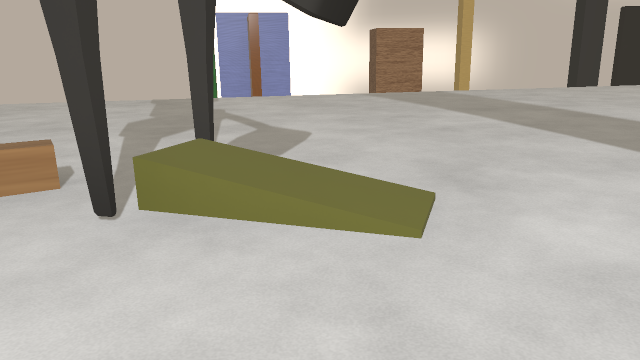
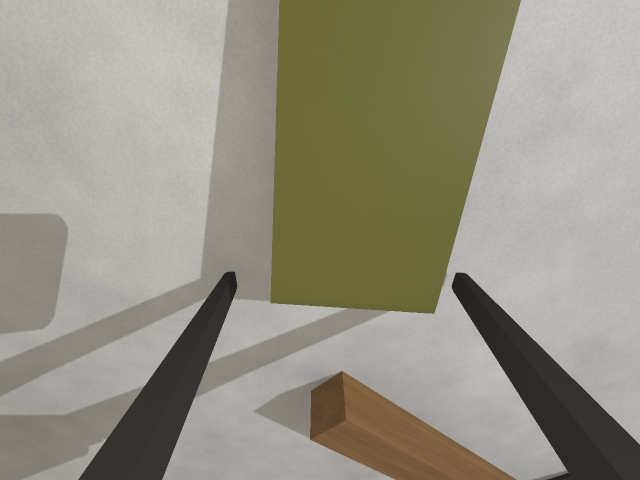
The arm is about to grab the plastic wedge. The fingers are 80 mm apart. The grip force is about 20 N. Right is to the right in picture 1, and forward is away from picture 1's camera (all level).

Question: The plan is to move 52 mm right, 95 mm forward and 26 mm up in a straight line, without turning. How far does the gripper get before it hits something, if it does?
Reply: About 16 mm
